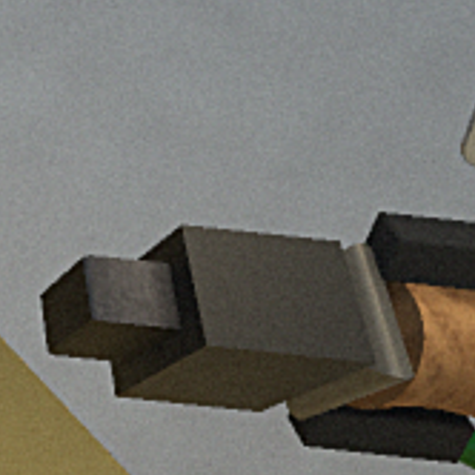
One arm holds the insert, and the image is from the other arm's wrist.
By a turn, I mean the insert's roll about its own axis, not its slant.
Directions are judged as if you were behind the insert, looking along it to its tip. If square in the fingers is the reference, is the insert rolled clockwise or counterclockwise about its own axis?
counterclockwise
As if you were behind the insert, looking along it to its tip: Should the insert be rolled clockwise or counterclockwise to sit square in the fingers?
clockwise
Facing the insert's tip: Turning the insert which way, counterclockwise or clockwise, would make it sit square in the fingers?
counterclockwise
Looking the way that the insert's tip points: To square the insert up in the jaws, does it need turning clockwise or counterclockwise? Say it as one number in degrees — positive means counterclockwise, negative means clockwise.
-29
